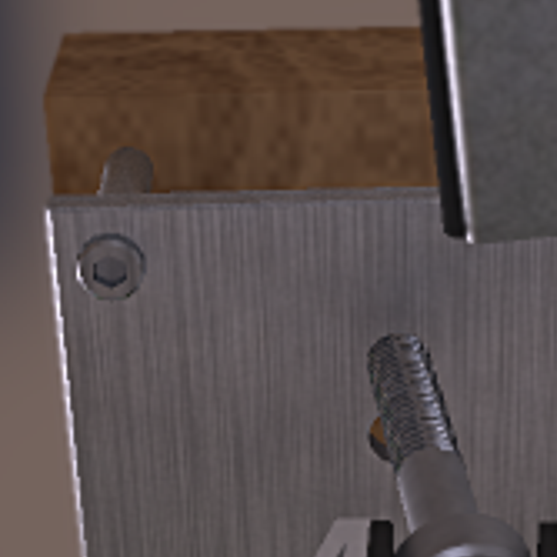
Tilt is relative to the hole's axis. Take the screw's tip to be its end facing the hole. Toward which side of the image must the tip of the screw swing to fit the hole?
Right

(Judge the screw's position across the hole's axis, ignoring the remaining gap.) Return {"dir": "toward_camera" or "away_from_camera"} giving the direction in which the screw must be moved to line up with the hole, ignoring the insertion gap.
{"dir": "away_from_camera"}

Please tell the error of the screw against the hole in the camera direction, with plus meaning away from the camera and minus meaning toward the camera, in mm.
-11.7 mm

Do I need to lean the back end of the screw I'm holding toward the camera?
Yes.

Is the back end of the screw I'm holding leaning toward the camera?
No.

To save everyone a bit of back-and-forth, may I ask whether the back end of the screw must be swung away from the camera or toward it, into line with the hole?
Toward
